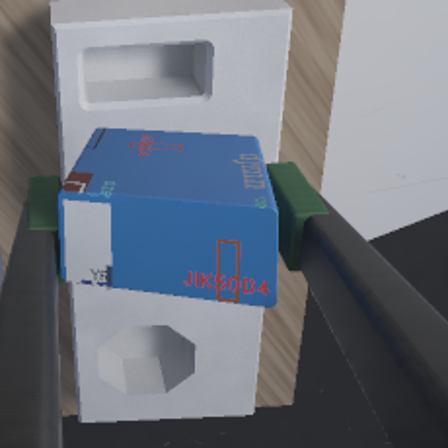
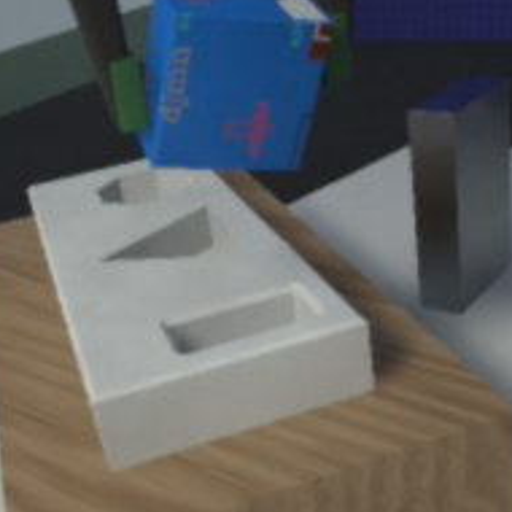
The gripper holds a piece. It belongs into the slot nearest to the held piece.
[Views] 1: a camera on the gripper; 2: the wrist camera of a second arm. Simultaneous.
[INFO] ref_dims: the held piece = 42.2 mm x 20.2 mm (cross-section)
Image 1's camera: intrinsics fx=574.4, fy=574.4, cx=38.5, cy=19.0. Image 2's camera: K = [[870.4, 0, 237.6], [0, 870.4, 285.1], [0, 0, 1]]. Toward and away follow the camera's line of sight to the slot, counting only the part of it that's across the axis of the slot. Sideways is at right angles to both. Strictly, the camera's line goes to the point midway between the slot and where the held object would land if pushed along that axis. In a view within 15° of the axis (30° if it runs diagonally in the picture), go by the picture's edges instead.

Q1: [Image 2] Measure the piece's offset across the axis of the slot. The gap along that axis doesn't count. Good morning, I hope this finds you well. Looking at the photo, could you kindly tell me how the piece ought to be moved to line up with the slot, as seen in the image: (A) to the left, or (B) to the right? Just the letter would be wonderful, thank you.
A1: A
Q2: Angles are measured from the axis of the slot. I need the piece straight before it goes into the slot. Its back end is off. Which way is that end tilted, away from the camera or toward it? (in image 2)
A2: Toward the camera.
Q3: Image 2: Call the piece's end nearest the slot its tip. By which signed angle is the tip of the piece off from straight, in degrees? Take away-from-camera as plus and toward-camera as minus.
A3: +11°
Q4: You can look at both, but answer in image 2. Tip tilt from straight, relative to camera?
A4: 11° away from the camera.
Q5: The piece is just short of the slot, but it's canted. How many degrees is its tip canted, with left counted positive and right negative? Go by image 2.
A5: +18°
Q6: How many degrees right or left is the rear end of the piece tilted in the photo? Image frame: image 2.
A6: 18° right.
